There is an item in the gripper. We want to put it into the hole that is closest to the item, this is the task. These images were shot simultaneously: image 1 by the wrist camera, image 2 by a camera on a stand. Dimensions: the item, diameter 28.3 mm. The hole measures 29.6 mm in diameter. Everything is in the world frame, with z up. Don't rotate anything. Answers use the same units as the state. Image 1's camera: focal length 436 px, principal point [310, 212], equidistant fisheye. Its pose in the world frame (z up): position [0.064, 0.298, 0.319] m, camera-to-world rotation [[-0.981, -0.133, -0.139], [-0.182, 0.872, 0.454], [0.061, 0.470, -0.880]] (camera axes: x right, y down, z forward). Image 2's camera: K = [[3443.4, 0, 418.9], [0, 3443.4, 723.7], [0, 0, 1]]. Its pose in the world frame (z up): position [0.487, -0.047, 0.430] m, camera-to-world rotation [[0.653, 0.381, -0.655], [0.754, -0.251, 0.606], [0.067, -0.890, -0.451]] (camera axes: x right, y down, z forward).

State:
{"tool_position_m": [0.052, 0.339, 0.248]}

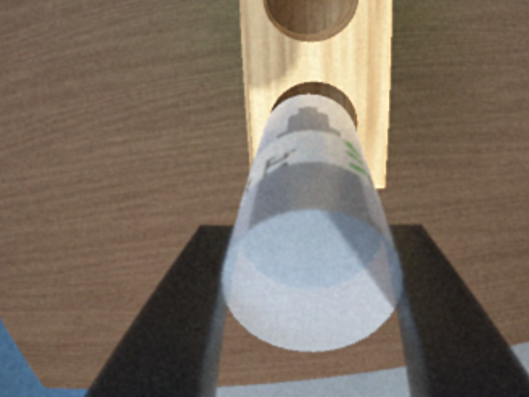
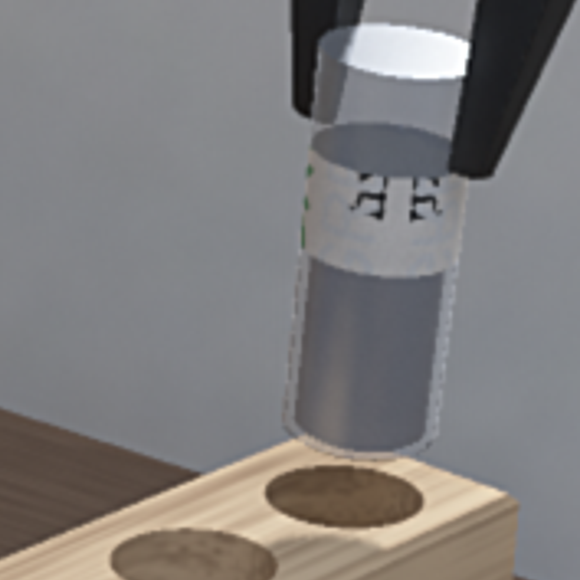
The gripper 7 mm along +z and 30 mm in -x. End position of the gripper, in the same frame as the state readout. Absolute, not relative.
[0.022, 0.339, 0.255]
